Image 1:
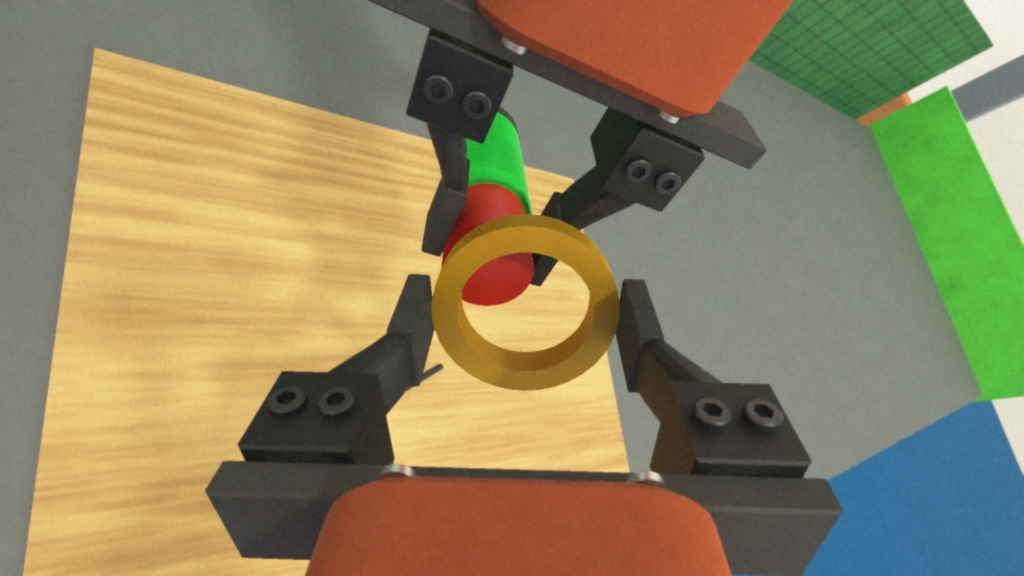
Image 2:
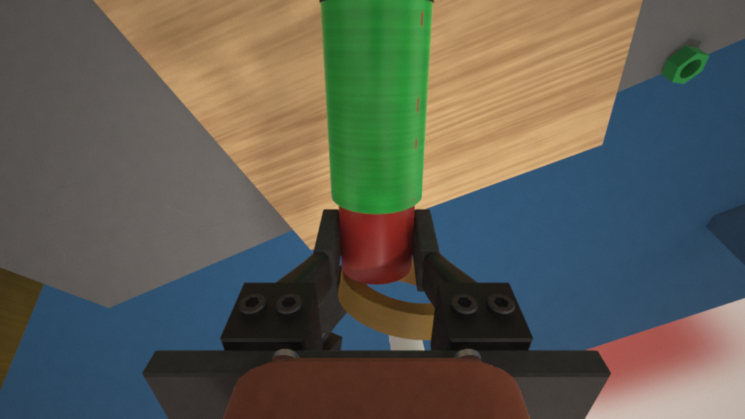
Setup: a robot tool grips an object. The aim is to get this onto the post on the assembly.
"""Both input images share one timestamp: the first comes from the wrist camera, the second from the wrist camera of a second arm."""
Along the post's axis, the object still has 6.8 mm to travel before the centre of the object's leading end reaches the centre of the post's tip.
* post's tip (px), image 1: x=487, y=271
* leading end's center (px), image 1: x=525, y=298
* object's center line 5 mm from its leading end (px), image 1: x=525, y=307
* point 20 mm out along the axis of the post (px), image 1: x=490, y=322
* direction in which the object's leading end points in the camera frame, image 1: [0.02, -0.46, 0.89]
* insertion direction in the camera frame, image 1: [-0.07, -0.64, 0.76]
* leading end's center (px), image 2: x=405, y=279
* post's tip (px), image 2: x=376, y=263
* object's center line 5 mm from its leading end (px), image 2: x=403, y=291
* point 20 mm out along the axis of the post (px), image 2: x=376, y=308
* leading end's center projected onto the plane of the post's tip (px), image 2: x=406, y=263
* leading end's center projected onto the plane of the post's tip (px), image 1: x=523, y=282

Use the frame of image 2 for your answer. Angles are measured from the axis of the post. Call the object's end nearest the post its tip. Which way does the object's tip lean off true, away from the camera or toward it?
Away

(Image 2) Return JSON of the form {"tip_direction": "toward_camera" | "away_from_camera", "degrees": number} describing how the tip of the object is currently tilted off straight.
{"tip_direction": "away_from_camera", "degrees": 10}

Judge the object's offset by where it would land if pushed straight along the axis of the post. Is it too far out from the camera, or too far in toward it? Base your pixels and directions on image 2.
Too far out from the camera, 1 mm.

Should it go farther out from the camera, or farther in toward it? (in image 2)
Farther in toward the camera, 1 mm.

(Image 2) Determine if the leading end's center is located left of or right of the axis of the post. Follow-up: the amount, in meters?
right, 0.011 m

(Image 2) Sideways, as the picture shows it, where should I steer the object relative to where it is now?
Further left

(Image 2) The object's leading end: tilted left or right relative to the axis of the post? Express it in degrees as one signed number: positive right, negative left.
+9

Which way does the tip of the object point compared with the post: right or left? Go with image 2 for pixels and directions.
Right
